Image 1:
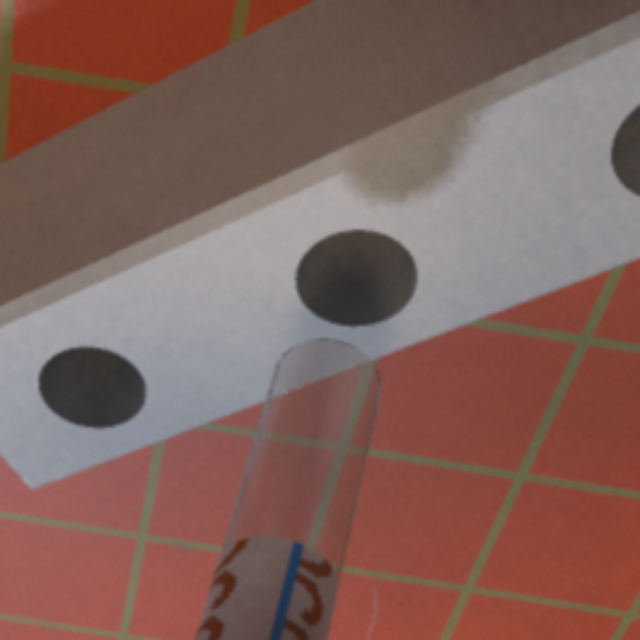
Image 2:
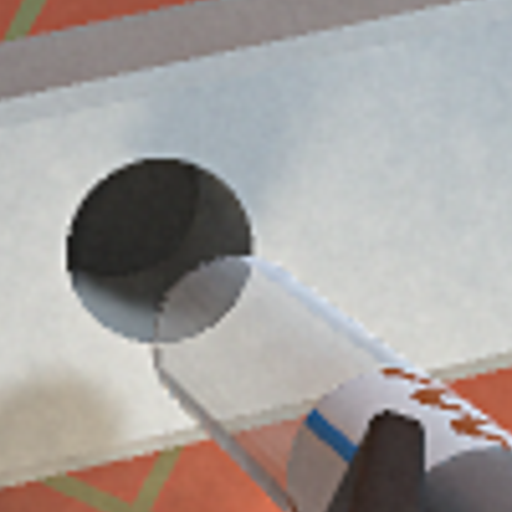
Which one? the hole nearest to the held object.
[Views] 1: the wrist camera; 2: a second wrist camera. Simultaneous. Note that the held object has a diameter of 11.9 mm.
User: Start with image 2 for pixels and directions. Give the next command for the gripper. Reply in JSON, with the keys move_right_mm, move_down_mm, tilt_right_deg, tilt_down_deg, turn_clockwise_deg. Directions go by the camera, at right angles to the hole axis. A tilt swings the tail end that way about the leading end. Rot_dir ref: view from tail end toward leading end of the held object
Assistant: {"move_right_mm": -2.2, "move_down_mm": -2.5, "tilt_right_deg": -8, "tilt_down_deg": -3, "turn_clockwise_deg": 0}
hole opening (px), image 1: [356, 279]
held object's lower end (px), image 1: [328, 376]
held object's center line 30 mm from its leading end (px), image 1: [277, 579]
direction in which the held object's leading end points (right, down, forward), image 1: [0.26, -0.74, 0.62]
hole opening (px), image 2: [160, 251]
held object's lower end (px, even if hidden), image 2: [230, 335]
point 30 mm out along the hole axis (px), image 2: [225, 335]
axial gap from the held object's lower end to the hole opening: 19 mm
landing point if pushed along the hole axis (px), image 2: [188, 282]
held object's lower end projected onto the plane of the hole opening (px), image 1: [332, 267]
